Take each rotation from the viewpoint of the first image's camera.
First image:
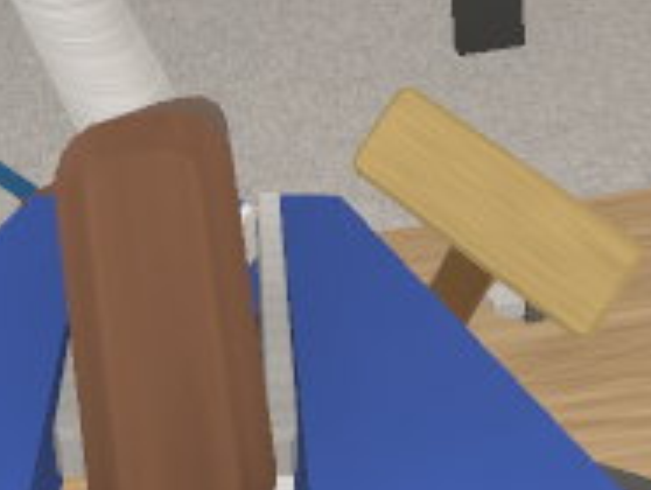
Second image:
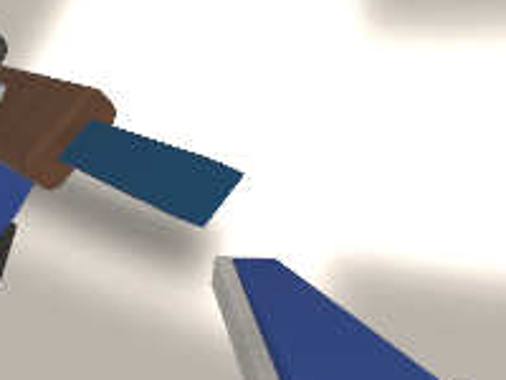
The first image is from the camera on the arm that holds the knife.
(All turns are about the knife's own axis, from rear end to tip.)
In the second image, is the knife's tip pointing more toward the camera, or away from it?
Toward

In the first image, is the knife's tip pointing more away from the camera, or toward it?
Away

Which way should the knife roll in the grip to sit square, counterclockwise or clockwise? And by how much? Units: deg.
Clockwise, 8°
